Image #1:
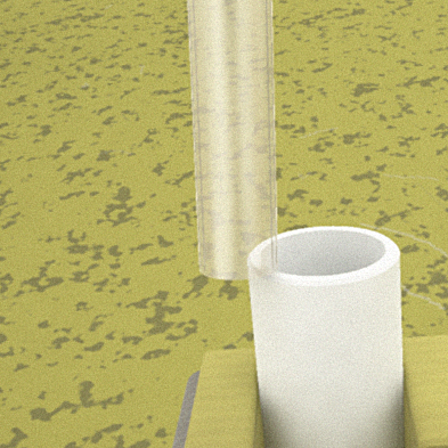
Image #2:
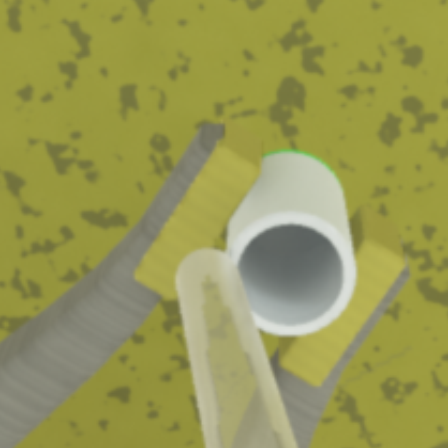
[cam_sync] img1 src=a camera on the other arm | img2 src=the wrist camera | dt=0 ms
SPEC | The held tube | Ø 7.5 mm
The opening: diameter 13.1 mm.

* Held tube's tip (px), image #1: (238, 268)
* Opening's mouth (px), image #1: (323, 251)
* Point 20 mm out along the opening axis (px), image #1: (311, 57)
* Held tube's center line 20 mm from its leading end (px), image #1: (231, 58)
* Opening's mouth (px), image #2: (290, 275)
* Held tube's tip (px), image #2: (207, 278)
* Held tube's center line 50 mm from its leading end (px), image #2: (241, 412)
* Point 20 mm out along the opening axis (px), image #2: (292, 329)
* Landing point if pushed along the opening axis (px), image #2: (207, 276)
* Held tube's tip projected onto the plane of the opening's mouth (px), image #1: (239, 277)
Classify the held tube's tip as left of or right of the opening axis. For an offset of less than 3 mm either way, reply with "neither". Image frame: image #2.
Left
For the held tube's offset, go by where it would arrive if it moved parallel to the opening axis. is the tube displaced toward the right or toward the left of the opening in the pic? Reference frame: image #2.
toward the left
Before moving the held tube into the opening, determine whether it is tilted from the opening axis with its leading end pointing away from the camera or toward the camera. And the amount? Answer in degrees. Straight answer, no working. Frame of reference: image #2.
Away, 3.6°
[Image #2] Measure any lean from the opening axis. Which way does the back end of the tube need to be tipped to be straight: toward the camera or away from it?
The back end needs to be tipped away from the camera.
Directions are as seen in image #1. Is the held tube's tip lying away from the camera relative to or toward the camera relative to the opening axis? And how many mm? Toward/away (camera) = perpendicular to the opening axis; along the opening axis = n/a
Toward, 5.1 mm
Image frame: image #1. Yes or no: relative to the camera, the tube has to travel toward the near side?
No
